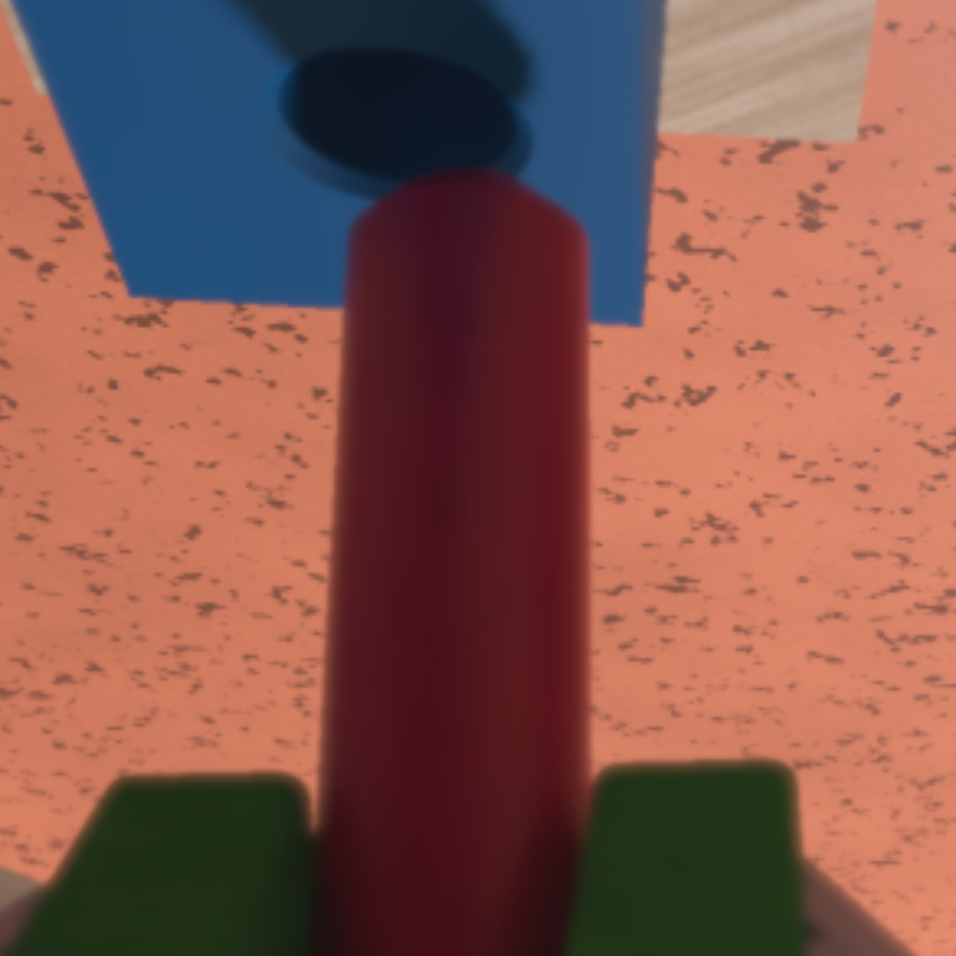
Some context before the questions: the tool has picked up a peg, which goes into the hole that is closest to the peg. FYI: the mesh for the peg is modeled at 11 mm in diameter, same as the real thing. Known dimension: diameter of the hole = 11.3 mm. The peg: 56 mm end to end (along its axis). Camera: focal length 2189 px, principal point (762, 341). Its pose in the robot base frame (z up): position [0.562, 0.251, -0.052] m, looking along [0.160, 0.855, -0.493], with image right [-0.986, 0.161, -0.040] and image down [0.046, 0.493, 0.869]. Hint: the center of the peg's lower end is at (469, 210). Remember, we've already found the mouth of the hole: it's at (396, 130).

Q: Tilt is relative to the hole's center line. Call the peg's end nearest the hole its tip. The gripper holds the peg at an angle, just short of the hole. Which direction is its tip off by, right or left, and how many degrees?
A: Left, 5 degrees

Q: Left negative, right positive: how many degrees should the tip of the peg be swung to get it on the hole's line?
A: 5°

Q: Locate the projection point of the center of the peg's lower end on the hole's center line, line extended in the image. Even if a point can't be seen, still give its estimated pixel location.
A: (384, 207)

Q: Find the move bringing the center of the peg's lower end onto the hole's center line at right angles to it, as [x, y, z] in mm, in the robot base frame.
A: [3.9, -0.6, 0.0]

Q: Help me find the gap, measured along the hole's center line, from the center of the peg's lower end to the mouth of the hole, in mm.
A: 4.3

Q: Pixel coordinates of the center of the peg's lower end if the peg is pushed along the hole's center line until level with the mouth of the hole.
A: (479, 133)

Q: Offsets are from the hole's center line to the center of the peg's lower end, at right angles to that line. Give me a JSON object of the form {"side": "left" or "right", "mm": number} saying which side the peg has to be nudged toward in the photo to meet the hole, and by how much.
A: {"side": "left", "mm": 3.9}

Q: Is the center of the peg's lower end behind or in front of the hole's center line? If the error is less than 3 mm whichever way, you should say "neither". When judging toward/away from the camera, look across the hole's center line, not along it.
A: neither

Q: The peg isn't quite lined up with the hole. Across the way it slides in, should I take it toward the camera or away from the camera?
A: away

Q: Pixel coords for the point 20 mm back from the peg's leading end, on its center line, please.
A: (459, 617)

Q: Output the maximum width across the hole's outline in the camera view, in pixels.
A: 242

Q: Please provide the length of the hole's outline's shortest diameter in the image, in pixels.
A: 133

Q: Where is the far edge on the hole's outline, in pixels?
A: (389, 194)

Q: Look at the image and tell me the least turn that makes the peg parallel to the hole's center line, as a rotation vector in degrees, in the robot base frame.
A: [3, 4, 0]

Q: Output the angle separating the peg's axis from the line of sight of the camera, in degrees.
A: 59

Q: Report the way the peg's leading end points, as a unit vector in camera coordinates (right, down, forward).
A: [-0.04, -0.89, 0.46]
